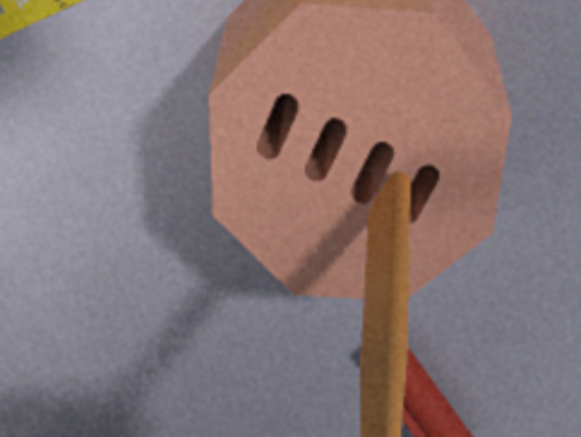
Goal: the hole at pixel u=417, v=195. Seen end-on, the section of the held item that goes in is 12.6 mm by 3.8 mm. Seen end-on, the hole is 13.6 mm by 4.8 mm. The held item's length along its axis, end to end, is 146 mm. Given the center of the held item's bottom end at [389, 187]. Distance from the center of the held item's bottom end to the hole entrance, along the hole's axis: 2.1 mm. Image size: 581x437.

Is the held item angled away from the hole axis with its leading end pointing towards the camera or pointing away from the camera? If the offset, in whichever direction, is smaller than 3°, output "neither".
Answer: towards
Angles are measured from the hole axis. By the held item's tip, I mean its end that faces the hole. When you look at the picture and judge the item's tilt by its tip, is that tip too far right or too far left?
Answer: The tip is too far right.
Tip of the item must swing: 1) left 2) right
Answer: 1
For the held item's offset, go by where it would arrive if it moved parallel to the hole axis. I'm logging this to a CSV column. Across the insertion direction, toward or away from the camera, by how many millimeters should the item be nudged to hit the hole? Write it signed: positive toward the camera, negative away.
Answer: -3.2
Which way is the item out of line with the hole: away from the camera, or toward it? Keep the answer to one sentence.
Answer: It is out of line toward the camera.
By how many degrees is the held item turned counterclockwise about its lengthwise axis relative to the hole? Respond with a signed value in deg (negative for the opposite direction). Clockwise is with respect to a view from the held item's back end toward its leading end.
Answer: -4
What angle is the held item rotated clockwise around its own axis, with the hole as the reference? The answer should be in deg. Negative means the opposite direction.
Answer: 4
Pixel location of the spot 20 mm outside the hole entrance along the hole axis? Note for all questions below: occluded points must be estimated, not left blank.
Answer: [422, 242]
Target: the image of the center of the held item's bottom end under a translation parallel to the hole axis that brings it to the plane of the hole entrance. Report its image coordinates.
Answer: [389, 182]
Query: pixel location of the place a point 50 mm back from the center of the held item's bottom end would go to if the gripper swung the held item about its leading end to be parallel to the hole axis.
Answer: [396, 319]
